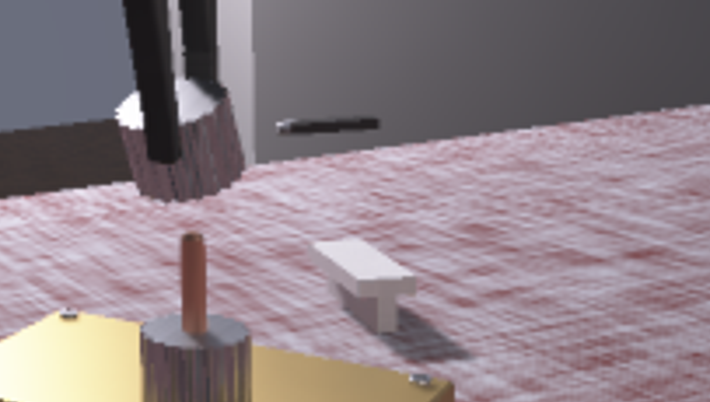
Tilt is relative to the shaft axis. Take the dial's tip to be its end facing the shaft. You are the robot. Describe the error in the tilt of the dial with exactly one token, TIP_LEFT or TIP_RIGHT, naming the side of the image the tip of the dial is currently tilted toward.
TIP_RIGHT
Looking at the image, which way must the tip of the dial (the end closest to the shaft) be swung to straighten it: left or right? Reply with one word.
left
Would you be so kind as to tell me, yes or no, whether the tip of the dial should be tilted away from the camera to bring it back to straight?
No
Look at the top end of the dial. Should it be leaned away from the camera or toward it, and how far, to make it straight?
Away from the camera, 15 degrees
